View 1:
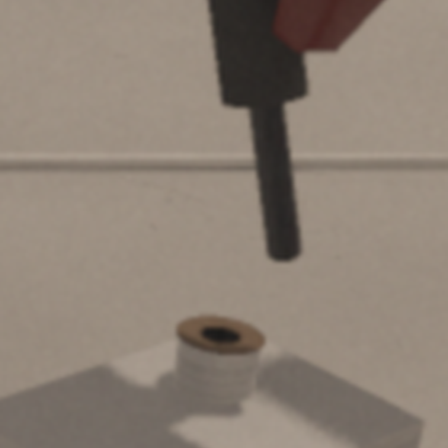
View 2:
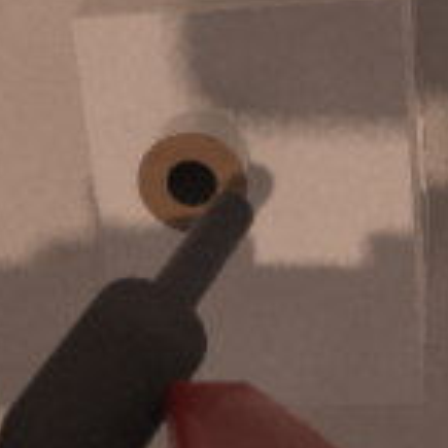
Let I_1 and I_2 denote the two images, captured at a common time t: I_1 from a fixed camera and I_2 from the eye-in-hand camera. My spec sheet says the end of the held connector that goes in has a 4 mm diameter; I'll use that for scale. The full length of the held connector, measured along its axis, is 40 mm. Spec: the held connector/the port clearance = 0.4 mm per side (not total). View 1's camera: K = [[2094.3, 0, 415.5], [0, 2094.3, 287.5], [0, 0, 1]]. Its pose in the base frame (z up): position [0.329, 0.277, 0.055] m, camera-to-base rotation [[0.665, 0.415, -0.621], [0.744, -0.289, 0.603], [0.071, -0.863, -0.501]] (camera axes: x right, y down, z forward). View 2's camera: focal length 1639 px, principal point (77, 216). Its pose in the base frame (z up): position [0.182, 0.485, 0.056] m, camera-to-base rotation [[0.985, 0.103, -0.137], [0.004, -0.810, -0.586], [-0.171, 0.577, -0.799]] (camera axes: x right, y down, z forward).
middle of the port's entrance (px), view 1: (220, 335)
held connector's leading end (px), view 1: (285, 258)
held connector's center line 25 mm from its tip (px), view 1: (257, 32)
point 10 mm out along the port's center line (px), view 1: (233, 253)
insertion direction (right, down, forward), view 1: [-0.17, 0.91, 0.38]
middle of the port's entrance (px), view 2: (191, 183)
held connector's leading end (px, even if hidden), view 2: (234, 208)
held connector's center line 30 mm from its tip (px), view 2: (81, 425)
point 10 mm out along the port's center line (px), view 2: (176, 232)
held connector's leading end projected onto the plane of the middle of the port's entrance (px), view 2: (248, 156)
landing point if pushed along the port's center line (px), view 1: (271, 348)
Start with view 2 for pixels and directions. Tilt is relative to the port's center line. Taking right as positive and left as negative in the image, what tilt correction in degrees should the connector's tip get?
-12.6°
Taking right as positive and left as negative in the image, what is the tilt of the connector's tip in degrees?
12.6°
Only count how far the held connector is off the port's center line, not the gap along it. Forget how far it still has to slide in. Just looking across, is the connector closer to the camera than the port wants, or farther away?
closer
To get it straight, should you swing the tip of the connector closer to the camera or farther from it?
farther
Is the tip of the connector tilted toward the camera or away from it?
toward
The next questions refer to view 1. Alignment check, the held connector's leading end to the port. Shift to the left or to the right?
left
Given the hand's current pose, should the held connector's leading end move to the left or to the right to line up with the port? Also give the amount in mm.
left, 5.8 mm
